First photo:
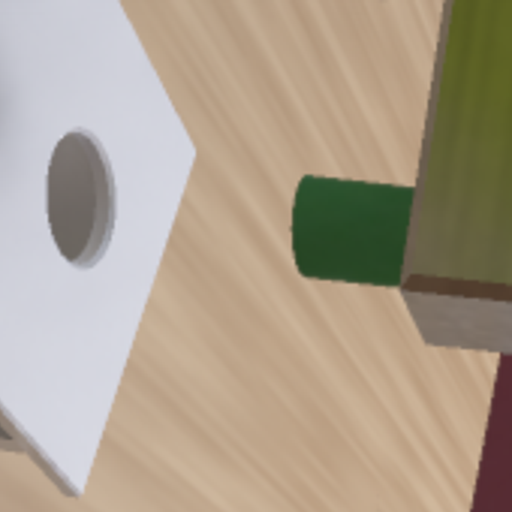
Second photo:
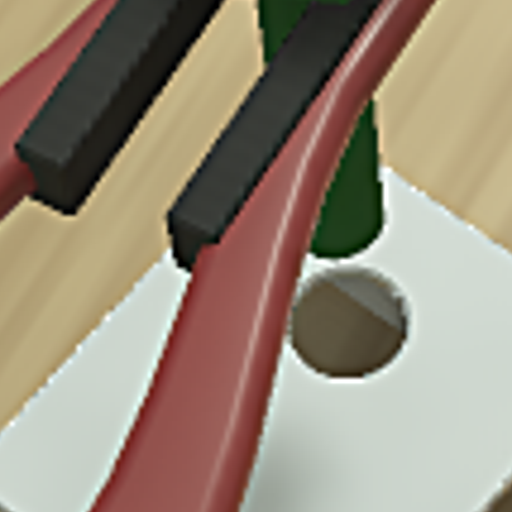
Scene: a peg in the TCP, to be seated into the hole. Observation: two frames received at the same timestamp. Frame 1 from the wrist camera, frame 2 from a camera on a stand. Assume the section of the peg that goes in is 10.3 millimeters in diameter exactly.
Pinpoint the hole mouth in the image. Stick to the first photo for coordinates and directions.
(82, 199)

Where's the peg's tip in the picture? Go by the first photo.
(306, 226)

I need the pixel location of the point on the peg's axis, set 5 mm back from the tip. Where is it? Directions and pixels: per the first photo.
(354, 232)

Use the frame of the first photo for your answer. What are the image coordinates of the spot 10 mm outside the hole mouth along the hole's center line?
(175, 211)

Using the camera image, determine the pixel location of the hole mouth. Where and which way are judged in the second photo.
(347, 322)

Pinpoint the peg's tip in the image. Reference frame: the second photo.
(335, 217)

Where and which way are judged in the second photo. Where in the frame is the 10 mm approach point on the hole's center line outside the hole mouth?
(342, 280)

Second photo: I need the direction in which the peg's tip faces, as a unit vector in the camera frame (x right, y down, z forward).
[-0.03, 0.45, 0.89]

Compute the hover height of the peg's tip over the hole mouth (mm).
24 mm

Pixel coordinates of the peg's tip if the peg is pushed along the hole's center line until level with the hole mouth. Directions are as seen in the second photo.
(346, 322)

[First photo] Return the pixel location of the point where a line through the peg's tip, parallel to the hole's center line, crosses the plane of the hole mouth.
(82, 198)

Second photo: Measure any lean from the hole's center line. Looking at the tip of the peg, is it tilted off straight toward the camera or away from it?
Toward

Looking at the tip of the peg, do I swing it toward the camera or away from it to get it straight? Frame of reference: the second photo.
Away

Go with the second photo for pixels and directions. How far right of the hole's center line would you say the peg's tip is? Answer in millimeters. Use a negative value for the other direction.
0
